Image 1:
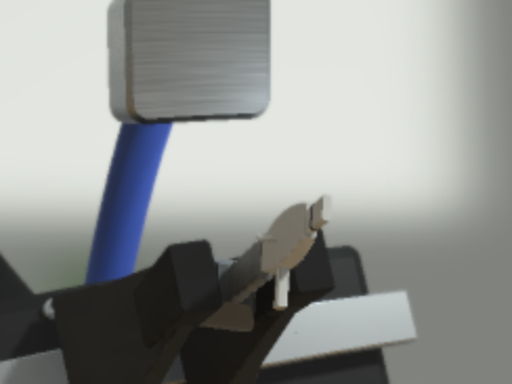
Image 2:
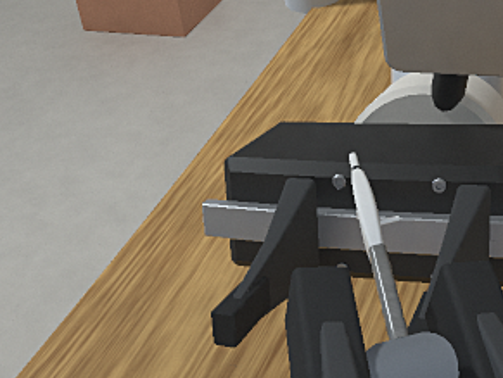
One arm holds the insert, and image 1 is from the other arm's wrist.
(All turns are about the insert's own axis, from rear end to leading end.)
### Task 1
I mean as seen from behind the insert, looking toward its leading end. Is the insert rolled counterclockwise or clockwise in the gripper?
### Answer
counterclockwise
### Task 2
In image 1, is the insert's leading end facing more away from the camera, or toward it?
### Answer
toward
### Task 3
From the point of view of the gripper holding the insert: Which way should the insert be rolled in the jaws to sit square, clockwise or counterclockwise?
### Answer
clockwise
